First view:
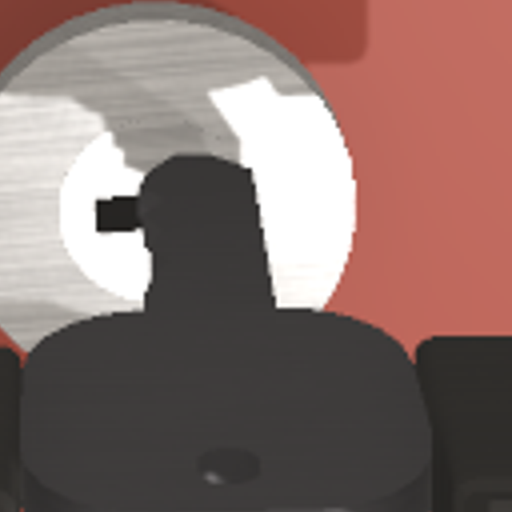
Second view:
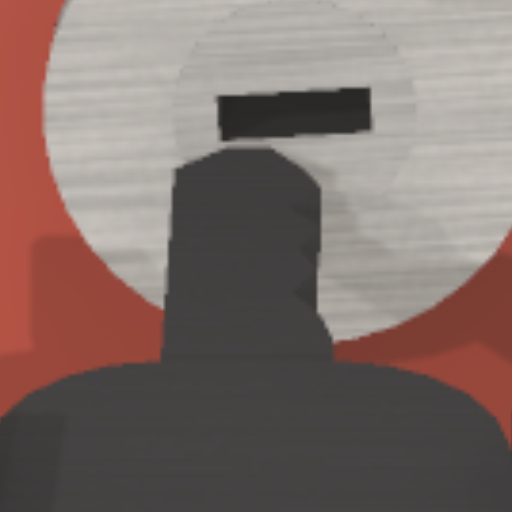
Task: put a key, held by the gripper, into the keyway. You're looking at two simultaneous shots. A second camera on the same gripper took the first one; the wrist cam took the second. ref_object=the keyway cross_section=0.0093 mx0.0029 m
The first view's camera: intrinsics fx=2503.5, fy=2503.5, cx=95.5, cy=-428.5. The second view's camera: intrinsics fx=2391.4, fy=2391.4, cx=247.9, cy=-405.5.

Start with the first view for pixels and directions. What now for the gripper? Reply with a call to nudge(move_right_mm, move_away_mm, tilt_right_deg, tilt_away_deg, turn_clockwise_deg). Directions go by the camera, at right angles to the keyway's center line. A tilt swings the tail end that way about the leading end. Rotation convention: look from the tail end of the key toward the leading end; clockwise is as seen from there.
nudge(-3.1, 3.1, 1, 0, -4)
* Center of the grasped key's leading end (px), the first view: [192, 169]
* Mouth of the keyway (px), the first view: [156, 210]
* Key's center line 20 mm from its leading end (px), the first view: [206, 290]
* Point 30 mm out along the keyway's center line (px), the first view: [175, 409]
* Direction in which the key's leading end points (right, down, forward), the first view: [-0.01, -0.18, 0.98]
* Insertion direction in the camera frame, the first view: [-0.02, -0.17, 0.98]
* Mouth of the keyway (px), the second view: [294, 113]
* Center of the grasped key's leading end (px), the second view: [248, 166]
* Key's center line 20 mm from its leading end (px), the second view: [248, 331]
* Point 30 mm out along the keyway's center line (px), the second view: [300, 369]
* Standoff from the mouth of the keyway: 0 mm
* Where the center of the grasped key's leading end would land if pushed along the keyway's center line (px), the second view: [248, 165]
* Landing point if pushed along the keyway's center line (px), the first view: [192, 168]
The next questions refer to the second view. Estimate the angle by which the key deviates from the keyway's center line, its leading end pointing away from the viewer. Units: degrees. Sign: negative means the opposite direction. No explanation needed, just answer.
0
